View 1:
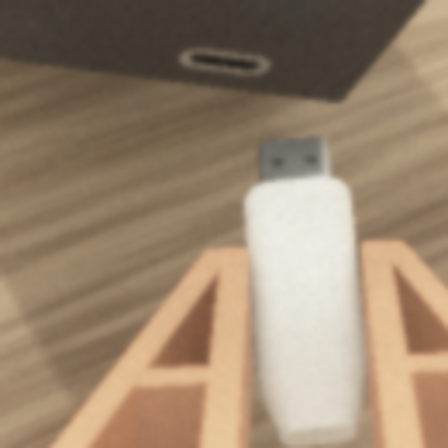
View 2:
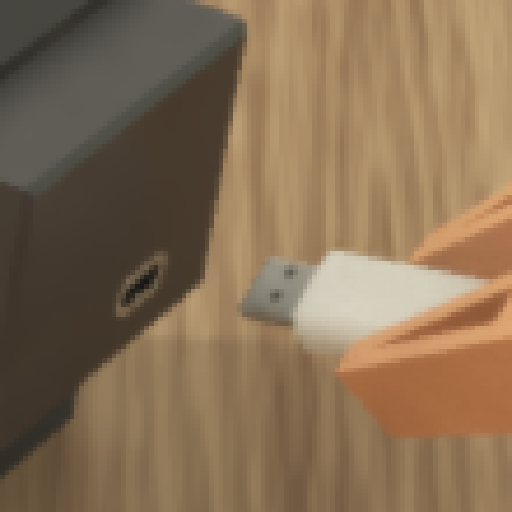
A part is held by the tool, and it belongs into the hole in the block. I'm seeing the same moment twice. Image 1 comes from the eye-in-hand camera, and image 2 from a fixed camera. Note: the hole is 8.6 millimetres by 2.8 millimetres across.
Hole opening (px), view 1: (225, 61)
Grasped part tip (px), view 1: (292, 143)
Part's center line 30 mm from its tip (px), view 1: (313, 383)
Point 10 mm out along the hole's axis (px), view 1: (223, 140)
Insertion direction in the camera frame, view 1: [-0.05, -0.87, 0.48]
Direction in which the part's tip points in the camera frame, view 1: [-0.14, -0.77, 0.62]
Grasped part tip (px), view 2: (255, 287)
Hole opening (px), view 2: (140, 284)
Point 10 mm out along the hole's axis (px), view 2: (226, 319)
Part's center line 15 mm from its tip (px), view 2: (388, 314)
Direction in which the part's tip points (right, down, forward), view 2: [-0.84, -0.13, 0.52]
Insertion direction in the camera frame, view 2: [-0.83, -0.31, 0.46]
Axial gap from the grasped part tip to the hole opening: 9.3 mm
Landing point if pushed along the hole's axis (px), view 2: (176, 255)
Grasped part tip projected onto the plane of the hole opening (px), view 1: (292, 71)
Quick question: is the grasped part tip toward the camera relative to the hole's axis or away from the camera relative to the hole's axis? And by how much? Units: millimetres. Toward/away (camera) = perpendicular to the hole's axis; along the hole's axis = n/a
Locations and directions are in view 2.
Away, 7.1 mm
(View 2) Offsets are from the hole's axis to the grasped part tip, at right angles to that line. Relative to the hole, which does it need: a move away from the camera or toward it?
toward
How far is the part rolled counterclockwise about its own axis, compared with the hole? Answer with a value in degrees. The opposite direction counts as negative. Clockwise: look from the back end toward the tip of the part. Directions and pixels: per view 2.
19
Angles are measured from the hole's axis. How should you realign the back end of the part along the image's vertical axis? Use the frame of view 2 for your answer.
Tilt it down
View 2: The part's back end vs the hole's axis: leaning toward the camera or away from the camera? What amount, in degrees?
Toward, 5°
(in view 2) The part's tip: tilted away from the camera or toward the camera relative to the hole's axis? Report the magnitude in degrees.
Away, 5°
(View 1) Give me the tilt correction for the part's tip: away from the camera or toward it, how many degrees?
Toward the camera, 10°
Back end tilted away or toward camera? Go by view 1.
toward
